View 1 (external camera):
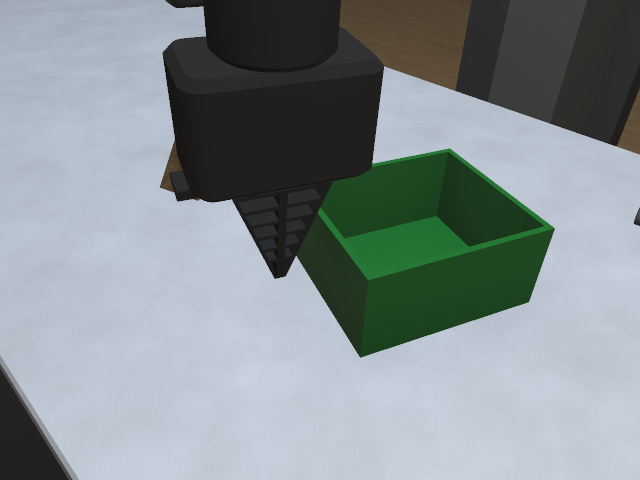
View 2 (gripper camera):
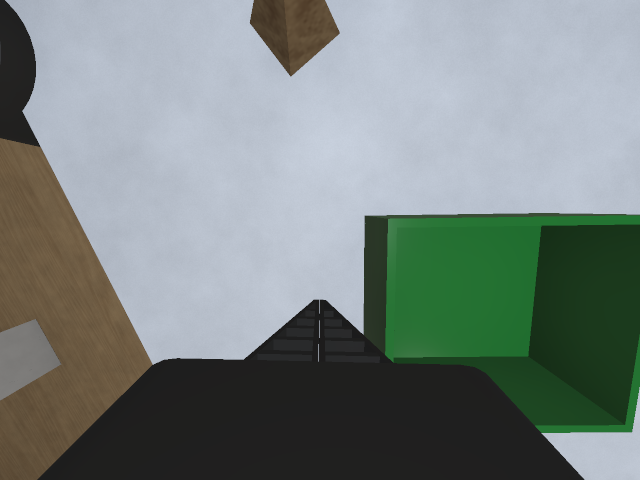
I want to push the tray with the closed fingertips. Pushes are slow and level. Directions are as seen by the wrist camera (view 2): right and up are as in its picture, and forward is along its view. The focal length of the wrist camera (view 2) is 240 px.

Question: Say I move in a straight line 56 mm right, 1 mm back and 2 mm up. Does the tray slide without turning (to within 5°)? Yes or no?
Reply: Yes

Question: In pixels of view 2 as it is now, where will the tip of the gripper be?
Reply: (418, 309)

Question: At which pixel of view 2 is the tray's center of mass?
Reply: (469, 301)
